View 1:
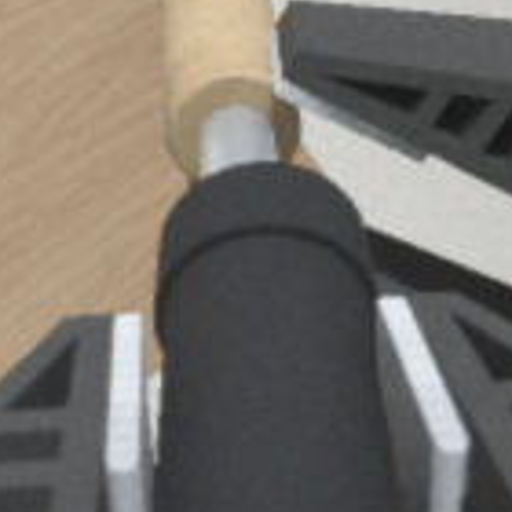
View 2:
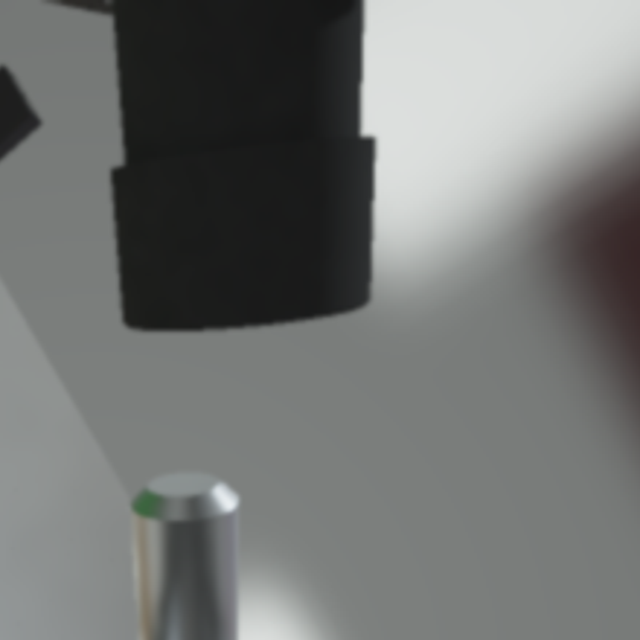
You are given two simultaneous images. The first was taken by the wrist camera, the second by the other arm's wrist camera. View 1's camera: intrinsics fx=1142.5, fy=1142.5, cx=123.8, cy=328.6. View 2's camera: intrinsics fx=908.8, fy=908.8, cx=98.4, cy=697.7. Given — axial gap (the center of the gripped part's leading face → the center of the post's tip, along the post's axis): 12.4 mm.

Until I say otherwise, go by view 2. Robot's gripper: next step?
Tilt the gripped part's back end 3° closer to the camera, pivoting on its leading end. Move the gripped part 5 mm left and 3 mm closer to the camera. Then push it straight on.
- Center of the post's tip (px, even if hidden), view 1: (249, 234)
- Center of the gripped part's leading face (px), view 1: (262, 251)
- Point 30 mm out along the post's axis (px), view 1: (278, 429)
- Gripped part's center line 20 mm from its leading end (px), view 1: (269, 390)
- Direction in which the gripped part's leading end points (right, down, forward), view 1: [0.07, -0.60, 0.80]
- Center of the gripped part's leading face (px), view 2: (244, 313)
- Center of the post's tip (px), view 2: (183, 484)
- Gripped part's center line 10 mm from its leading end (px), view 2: (240, 167)
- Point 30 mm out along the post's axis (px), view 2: (168, 42)
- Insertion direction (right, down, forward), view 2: [0.08, 0.85, 0.52]
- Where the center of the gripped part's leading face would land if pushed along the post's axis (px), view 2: (243, 468)
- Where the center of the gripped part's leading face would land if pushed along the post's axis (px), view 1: (251, 183)
